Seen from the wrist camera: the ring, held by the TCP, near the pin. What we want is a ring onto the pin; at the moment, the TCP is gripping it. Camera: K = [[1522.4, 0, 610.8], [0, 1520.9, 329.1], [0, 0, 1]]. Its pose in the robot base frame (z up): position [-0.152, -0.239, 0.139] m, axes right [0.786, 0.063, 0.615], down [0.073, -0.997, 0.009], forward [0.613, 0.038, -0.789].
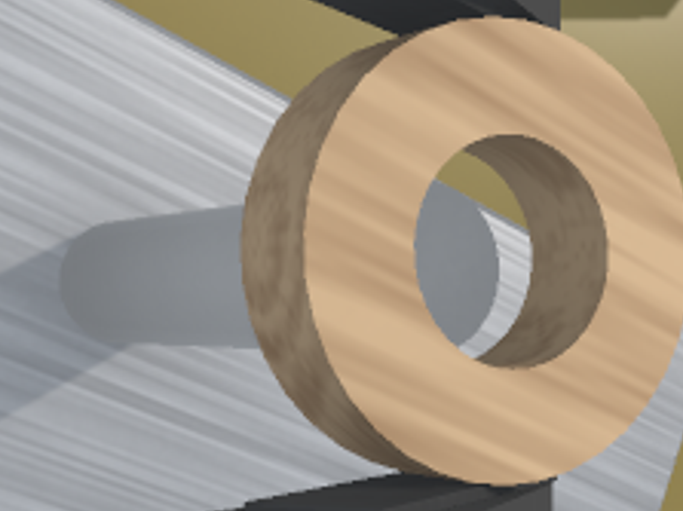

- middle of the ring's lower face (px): (441, 256)
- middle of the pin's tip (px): (425, 268)
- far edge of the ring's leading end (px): (611, 248)
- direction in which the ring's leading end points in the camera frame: [-0.62, -0.01, 0.78]
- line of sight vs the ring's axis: 32°
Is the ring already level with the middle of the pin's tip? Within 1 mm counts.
yes
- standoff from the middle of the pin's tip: 0.2 mm
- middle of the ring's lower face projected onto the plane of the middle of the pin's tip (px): (439, 256)
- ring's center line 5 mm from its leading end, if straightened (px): (485, 253)
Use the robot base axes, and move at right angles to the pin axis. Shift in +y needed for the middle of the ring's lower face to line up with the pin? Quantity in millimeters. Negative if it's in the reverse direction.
-0.8
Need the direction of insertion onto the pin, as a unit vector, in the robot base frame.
[0.00, 0.00, -1.00]
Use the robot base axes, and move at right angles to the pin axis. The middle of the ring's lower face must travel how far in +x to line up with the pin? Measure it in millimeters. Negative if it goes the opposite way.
-0.9
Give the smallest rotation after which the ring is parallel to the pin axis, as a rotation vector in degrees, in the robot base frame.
[0, 0, 0]
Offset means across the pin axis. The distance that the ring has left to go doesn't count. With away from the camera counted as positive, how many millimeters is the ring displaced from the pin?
1.0 mm
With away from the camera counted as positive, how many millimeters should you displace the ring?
-1.0 mm
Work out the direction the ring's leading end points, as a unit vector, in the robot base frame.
[-0.01, 0.00, -1.00]
